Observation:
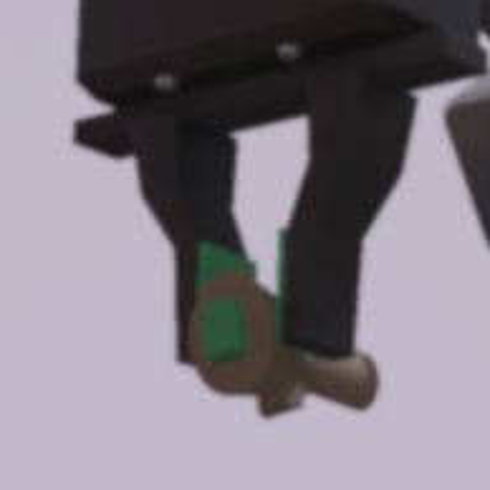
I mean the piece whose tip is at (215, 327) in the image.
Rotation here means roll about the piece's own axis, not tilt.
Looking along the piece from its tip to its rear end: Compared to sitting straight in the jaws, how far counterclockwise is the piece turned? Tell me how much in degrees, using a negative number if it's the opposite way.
9.8
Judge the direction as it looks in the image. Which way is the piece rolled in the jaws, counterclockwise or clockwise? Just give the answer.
Counterclockwise
